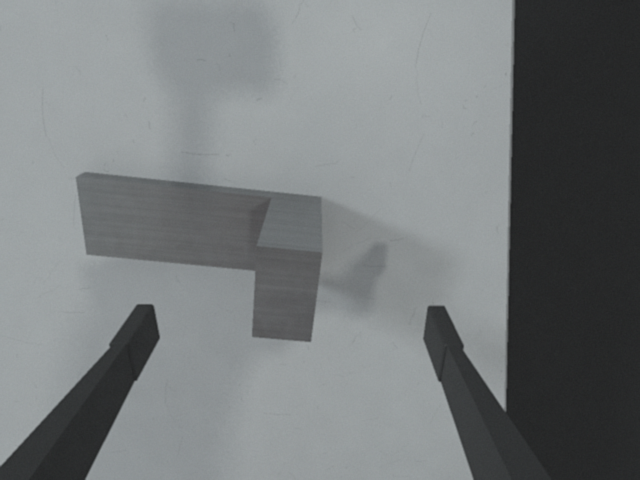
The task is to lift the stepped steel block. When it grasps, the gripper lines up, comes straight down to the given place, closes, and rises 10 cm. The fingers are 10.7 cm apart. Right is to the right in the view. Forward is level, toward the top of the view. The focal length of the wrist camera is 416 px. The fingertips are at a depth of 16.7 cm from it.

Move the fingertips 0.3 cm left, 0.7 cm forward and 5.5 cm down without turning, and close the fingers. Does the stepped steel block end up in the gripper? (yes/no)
yes

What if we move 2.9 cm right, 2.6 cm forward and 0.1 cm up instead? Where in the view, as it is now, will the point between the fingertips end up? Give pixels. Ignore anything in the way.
(367, 267)

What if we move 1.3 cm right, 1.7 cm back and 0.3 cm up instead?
(324, 360)

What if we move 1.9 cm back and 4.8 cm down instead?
(297, 296)

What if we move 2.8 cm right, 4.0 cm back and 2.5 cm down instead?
(353, 357)
